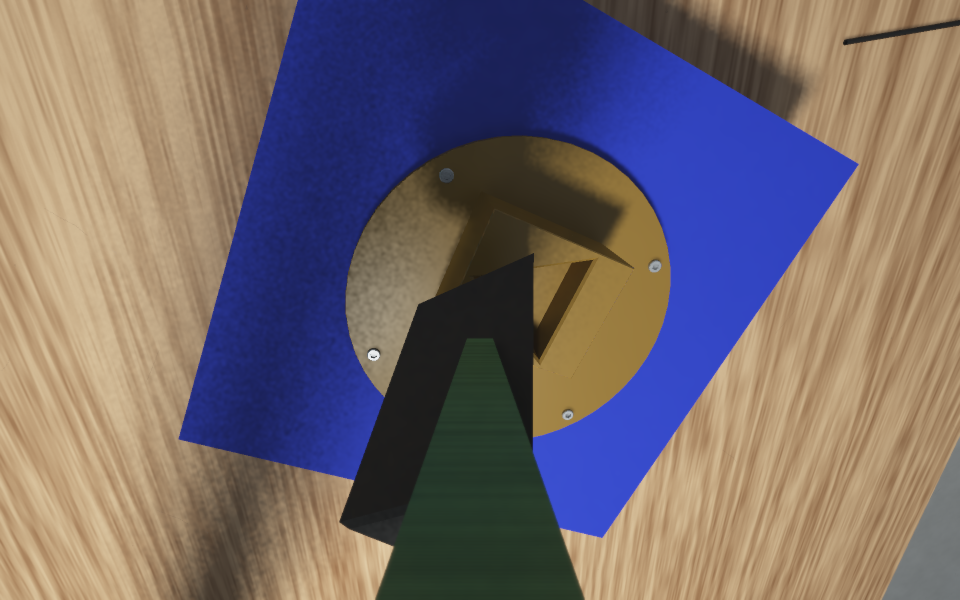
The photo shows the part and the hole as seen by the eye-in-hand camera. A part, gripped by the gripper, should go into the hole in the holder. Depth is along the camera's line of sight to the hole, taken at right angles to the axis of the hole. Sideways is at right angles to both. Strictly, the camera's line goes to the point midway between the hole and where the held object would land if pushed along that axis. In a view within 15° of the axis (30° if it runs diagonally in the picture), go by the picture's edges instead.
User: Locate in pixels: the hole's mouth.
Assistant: x=536, y=301
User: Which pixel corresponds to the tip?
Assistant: x=492, y=306
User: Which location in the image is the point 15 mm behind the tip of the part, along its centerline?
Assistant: x=488, y=334
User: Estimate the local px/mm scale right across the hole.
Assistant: 2.7
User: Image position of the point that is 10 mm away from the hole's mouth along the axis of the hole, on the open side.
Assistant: x=543, y=312
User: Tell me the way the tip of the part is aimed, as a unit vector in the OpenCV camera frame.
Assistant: [0.10, -0.56, 0.83]
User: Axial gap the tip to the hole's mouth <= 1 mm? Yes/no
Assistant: no
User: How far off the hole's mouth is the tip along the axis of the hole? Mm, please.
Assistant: 17 mm
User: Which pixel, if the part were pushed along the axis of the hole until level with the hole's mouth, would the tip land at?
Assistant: x=484, y=287
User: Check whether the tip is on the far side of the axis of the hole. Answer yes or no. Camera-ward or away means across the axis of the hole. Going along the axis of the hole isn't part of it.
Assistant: no
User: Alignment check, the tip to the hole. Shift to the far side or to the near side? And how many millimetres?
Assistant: far side, 15 mm
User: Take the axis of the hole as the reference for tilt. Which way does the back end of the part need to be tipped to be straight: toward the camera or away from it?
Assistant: The back end needs to be tipped toward the camera.
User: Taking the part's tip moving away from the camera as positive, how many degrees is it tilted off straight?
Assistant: -4°
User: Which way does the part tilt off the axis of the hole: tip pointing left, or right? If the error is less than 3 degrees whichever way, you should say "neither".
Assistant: right
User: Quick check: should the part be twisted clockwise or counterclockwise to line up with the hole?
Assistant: clockwise
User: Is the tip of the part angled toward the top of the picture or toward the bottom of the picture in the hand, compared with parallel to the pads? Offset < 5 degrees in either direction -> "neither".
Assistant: up
